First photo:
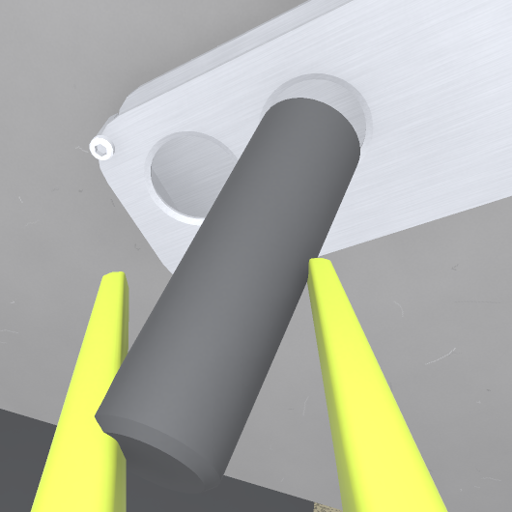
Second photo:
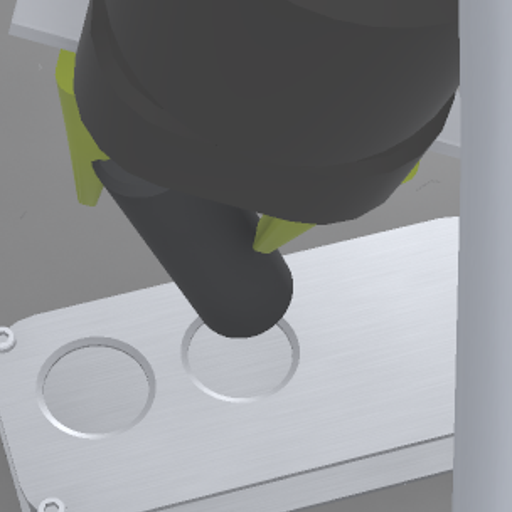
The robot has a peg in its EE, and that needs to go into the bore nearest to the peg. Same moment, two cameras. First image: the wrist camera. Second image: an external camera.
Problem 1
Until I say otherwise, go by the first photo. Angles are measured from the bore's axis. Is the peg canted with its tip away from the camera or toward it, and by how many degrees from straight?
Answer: Tip toward the camera, 15°
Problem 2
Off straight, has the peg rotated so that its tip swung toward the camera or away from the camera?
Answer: Toward the camera
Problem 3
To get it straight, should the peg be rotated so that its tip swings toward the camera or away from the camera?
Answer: Away from the camera
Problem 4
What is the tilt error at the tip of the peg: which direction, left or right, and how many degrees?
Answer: Right, 12°
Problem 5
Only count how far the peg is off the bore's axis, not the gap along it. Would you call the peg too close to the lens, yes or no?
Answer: Yes
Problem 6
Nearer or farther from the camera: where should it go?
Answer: farther
